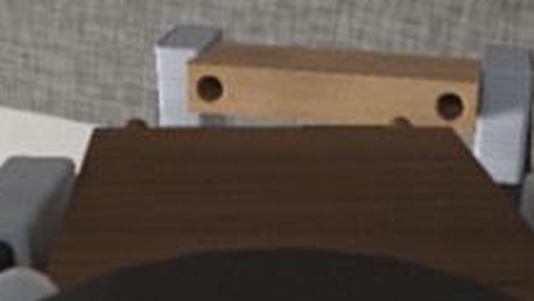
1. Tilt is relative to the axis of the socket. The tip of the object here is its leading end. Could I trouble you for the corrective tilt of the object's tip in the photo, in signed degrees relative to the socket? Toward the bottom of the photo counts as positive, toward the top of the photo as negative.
+3°
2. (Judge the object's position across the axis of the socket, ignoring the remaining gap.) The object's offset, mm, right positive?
-7.6 mm
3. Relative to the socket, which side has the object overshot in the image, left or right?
Left
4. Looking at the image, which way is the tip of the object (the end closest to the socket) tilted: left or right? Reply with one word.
left
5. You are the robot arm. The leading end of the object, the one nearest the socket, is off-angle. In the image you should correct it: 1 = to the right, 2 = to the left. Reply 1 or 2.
1
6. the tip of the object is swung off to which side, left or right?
left
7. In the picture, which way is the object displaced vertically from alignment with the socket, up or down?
Down
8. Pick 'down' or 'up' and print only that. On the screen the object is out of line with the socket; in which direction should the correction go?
up
